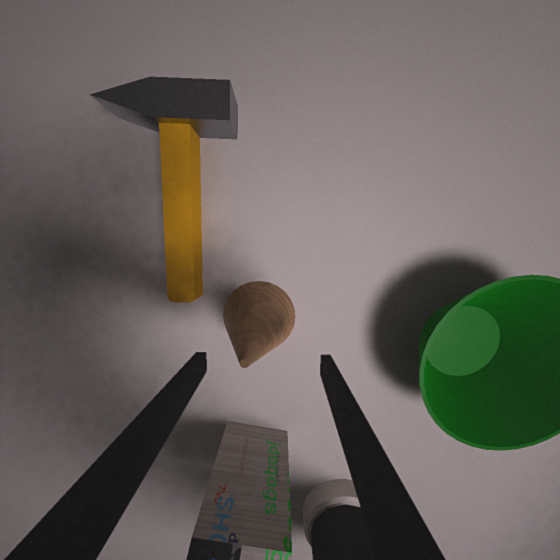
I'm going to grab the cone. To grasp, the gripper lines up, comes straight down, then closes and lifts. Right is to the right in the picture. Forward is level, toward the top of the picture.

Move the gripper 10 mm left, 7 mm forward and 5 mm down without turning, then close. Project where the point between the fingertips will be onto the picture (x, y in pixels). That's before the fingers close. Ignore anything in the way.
[249, 348]

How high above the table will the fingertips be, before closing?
67 mm

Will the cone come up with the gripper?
Yes

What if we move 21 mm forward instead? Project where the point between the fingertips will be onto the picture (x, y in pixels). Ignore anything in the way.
[263, 332]

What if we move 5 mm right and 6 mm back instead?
[270, 369]
